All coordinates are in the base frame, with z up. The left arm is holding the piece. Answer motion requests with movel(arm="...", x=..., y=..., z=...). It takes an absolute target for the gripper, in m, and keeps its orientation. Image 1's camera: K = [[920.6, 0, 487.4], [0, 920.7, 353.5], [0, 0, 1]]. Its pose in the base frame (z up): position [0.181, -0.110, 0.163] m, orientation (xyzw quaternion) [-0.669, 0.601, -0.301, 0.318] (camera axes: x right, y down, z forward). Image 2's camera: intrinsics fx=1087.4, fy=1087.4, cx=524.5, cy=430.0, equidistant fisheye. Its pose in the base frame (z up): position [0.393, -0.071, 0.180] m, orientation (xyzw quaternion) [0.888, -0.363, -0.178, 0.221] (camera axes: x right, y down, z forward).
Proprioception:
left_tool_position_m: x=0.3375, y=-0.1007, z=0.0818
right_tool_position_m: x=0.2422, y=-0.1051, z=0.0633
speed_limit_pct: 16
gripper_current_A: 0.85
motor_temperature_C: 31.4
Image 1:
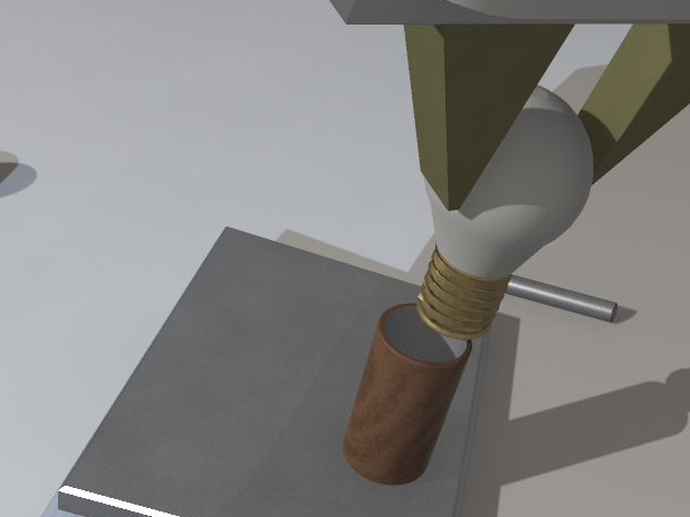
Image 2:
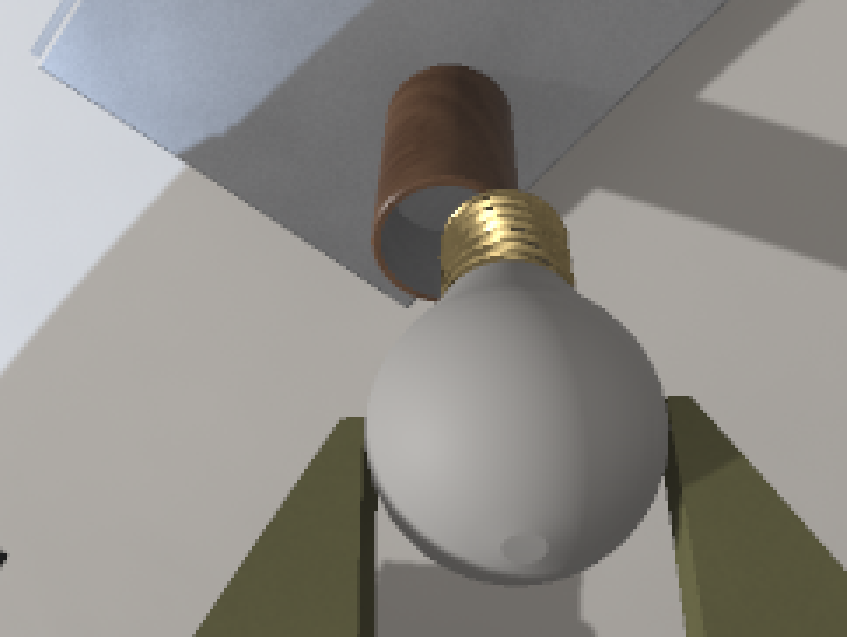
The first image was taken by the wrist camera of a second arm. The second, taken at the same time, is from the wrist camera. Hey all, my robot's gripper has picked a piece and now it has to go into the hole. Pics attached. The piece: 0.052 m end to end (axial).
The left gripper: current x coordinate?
0.3375

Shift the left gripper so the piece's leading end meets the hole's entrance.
movel(arm="left", x=0.3313, y=-0.0957, z=0.0811)

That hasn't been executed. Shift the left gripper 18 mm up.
movel(arm="left", x=0.3375, y=-0.1007, z=0.0998)
